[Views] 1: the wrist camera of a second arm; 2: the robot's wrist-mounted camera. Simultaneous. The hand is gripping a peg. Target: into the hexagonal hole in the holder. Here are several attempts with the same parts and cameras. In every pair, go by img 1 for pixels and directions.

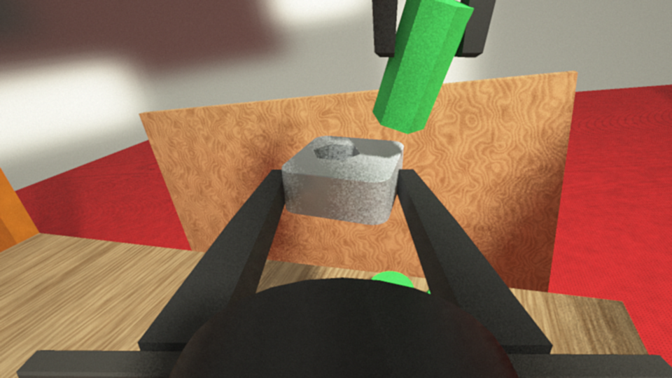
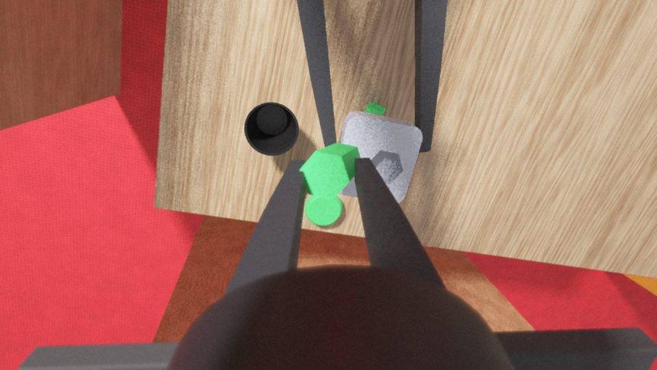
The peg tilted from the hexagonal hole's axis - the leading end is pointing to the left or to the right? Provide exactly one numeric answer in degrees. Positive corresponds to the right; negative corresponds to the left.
-14
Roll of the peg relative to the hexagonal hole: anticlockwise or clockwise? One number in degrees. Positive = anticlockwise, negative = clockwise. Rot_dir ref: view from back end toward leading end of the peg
1
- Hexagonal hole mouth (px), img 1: [336, 151]
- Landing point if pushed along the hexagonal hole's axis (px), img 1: [395, 160]
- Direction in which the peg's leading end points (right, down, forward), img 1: [-0.21, 0.77, 0.60]
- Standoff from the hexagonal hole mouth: 19 mm

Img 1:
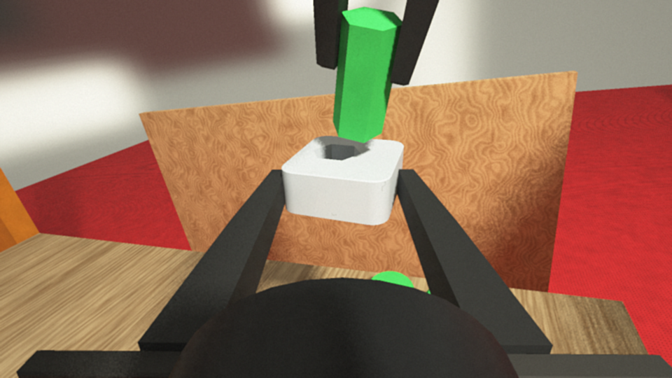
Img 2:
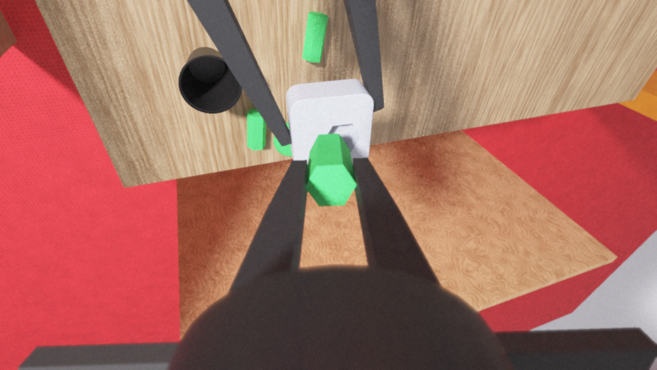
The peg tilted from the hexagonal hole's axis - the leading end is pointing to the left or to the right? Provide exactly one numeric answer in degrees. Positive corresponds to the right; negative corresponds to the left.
-6
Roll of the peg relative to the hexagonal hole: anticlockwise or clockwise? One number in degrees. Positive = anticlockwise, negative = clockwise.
1
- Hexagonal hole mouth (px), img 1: [336, 151]
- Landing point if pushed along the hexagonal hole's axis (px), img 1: [356, 155]
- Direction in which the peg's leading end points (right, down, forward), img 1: [-0.08, 0.70, 0.71]
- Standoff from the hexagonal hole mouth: 14 mm

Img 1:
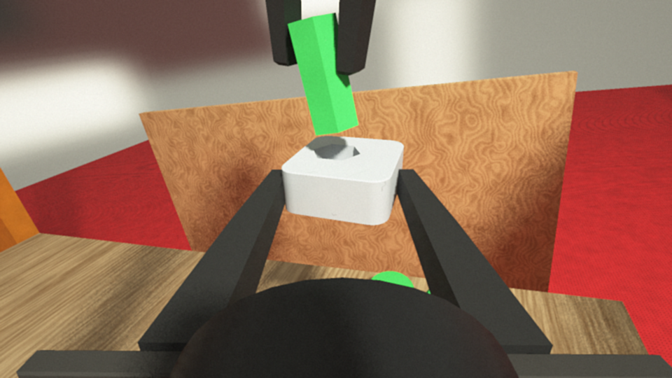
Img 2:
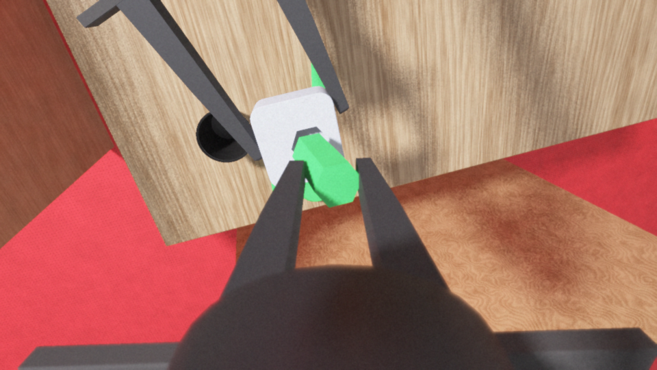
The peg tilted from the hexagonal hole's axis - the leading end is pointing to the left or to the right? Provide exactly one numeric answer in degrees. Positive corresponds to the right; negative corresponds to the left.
11
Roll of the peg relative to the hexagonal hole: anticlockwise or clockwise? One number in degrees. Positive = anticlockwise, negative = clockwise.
-6
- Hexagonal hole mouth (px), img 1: [336, 151]
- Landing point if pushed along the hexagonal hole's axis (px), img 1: [336, 151]
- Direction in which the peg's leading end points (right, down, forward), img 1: [0.22, 0.90, 0.36]
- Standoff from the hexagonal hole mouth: 12 mm
